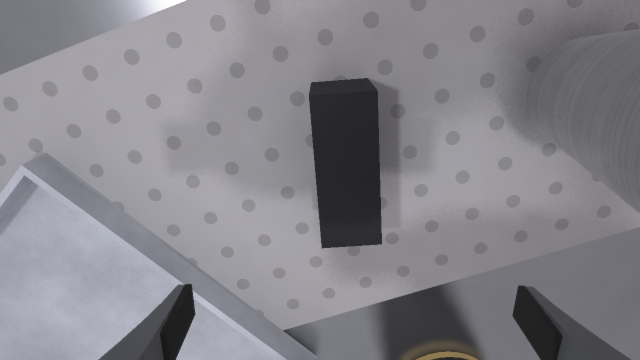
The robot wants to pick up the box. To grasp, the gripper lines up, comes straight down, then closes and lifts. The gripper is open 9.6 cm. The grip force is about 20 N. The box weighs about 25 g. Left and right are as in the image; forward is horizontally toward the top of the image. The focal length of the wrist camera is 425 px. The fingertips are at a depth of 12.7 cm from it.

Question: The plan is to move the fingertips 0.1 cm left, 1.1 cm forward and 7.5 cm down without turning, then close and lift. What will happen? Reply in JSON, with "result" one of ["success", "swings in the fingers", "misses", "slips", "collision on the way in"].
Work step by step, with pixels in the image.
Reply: Open fingertips: [236, 178] and [446, 179]
Their height above the table: 4.8 cm
Way in: clear.
Between the pads: nothing. They close 0.4 cm short of it.
Answer: {"result": "misses"}
